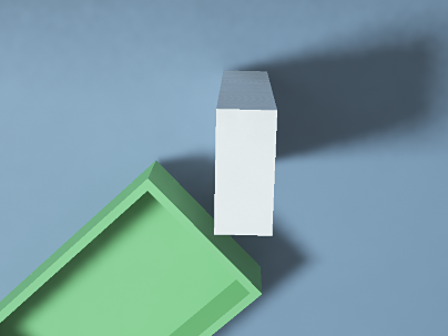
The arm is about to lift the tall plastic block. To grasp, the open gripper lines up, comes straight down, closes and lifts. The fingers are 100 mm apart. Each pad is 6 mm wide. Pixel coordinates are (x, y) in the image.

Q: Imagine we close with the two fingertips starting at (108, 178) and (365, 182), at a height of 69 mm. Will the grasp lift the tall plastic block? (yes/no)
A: yes
